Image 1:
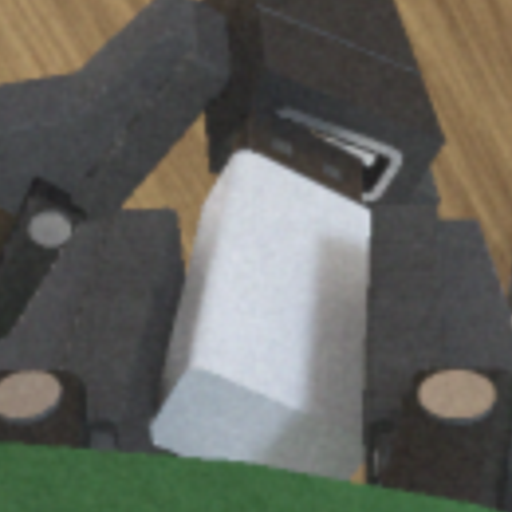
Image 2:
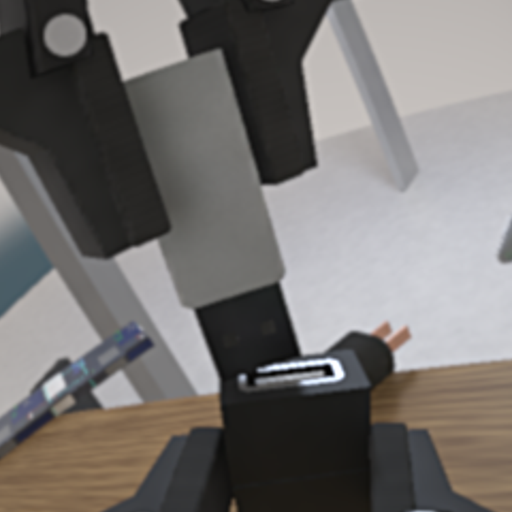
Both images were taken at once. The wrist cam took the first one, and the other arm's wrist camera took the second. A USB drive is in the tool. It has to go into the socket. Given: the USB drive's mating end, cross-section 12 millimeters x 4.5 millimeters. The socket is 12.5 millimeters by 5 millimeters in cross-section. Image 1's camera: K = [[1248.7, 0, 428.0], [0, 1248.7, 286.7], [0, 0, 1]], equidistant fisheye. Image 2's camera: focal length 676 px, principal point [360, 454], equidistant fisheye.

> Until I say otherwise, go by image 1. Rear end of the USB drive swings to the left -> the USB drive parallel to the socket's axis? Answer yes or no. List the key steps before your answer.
Leading end at [299, 147]
30 mm back along its center line: [273, 335]
If it were straight, that would be at [342, 361]
The difference has a component of 61.2 px to the left
At about 12.83 px/mm, that's 61.2 / 12.83 = 4.8 mm
Its rear end leans asin(4.8 / 30) = 9° that way, so its leading end points to the right
So: no
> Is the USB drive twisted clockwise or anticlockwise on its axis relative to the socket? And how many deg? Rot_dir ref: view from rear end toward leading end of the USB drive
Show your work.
Across its leading end, its midline runs from [245, 120] to [353, 175]
Matched to the socket, that would run from [244, 120] to [353, 174]
So it's rolled about 1° clockwise
So: clockwise, 1°
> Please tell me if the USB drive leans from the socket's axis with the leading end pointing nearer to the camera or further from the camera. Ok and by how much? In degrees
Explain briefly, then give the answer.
Leading end at [299, 147]
30 mm back along its center line: [273, 335]
If it were straight, that would be at [342, 361]
The difference has a component of 34.9 px nearer to the camera
At about 9.29 px/mm, that's 34.9 / 9.29 = 3.8 mm
Its rear end leans asin(3.8 / 30) = 7° that way, so its leading end points further from the camera
So: further, 7°
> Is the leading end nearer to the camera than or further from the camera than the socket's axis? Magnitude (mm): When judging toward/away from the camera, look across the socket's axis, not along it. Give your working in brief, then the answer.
Image 1: leading end at [299, 147], socket at [328, 156]
Image 2: leading end at [260, 363], socket at [290, 375]
Let g be the gap along the axis, d the offset away from image 1's camera, and s the offset to the right in image 1
s ≈ -2.6 mm
In image 1 it looks -1.5 mm out along the axis: 0.58 g + 0.82 d + 0.01 s = -1.5
In image 2 it looks 2.0 mm out along the axis: 0.9 g - 0.32 d + 0.29 s = 2.0
Solving: g = 1.9 mm, d = -3.2 mm
So: nearer, 3.2 mm
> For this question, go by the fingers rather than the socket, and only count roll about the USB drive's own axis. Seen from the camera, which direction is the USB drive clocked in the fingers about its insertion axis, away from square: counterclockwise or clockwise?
clockwise
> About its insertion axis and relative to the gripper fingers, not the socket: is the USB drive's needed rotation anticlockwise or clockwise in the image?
anticlockwise
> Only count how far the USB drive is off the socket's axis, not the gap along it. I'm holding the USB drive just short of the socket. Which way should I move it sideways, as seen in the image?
Right.
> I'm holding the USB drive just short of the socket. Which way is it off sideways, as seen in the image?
Left.
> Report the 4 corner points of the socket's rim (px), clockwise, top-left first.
[284, 115], [394, 158], [370, 195], [261, 155]
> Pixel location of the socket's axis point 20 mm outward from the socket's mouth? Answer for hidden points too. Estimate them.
[358, 286]
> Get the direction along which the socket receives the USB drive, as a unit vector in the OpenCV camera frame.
[-0.19, -0.65, 0.74]
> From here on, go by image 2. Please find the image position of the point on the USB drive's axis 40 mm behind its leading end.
[169, 84]
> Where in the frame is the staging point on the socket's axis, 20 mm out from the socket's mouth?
[278, 236]
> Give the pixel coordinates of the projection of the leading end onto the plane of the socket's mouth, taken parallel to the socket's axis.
[261, 376]
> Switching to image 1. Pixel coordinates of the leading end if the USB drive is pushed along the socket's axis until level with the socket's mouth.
[297, 137]
